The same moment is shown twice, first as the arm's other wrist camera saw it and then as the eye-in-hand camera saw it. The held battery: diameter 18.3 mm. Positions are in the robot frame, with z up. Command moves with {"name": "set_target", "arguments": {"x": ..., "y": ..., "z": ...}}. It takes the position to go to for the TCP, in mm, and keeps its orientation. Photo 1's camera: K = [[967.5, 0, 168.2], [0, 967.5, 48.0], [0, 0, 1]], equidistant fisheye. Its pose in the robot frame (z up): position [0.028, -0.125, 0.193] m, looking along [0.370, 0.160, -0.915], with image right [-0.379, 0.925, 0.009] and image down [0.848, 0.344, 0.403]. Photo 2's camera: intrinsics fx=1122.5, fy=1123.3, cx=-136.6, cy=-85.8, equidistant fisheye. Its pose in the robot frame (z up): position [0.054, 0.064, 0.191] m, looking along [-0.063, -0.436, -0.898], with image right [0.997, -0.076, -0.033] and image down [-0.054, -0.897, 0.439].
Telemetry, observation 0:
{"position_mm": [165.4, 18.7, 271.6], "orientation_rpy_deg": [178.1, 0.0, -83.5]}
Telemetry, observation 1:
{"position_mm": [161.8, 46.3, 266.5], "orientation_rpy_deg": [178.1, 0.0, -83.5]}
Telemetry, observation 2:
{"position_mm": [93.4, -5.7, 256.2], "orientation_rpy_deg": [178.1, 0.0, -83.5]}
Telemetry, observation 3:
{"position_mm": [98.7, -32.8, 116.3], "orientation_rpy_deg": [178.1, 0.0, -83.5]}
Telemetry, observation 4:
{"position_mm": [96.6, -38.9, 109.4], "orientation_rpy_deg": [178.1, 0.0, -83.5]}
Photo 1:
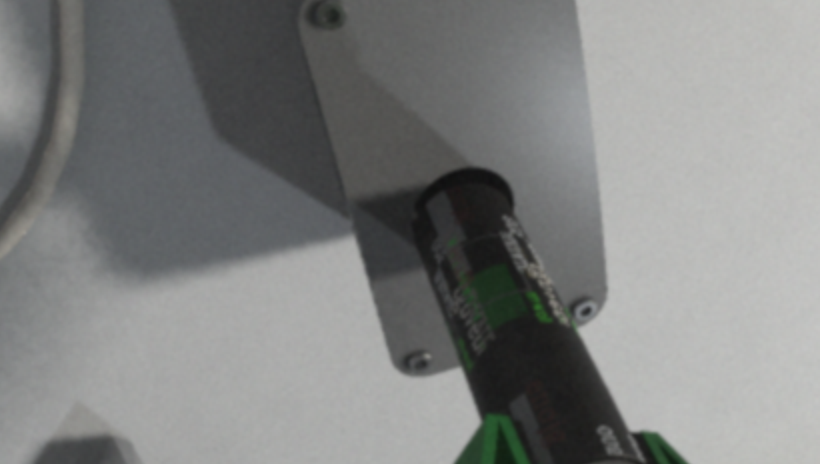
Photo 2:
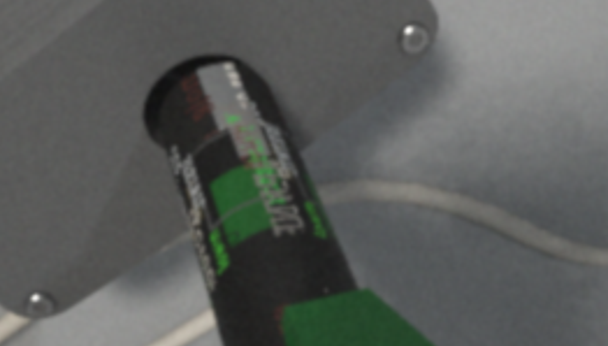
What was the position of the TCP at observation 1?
[161.8, 46.3, 266.5]
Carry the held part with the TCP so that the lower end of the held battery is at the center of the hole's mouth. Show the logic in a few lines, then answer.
Now at [96.6, -38.9, 109.4]
Move by [-1.5, -0.1, -1.7]
x: 96.6 - 1.5 = 95.1
y: -38.9 - 0.1 = -39.0
z: 109.4 - 1.7 = 107.7
Answer: {"name": "set_target", "arguments": {"x": 95.1, "y": -39.0, "z": 107.7}}
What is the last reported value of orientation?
[178.1, 0.0, -83.5]
